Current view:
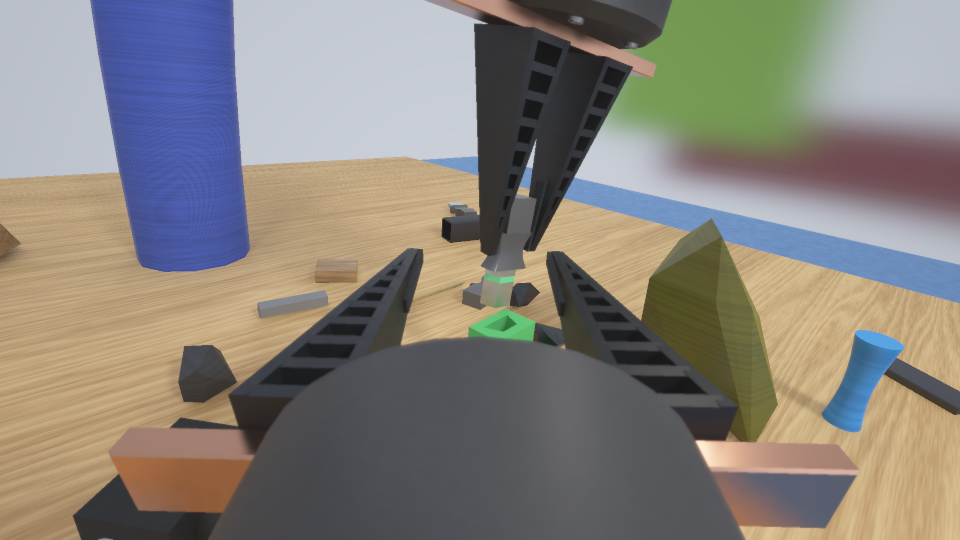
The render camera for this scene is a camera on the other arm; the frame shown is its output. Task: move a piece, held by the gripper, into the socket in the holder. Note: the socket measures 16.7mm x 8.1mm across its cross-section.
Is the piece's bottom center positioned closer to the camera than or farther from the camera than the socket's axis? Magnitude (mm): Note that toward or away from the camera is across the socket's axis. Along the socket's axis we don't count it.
Farther, 13 mm
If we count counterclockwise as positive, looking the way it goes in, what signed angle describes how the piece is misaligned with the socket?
-9°
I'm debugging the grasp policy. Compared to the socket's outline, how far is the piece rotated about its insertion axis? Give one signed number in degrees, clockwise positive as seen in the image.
9°
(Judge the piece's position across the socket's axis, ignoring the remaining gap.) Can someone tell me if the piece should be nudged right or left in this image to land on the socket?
It should be nudged right.
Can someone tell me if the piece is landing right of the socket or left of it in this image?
It's landing left of it.
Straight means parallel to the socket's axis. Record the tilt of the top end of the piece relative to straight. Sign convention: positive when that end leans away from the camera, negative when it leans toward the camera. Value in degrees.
6°
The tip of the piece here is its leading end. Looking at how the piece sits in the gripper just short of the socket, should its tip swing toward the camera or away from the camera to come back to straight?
Its tip should swing 6° away from the camera.
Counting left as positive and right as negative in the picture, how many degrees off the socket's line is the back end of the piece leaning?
-4°
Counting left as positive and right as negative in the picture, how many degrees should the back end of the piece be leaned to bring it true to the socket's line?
4°
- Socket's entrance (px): (502, 324)
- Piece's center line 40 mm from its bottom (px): (512, 218)
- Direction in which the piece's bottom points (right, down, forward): [-0.16, 0.95, 0.28]
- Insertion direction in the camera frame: [-0.08, 0.92, 0.37]
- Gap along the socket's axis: 3 mm
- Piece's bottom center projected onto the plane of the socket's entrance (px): (496, 309)
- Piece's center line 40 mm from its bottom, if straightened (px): (505, 219)
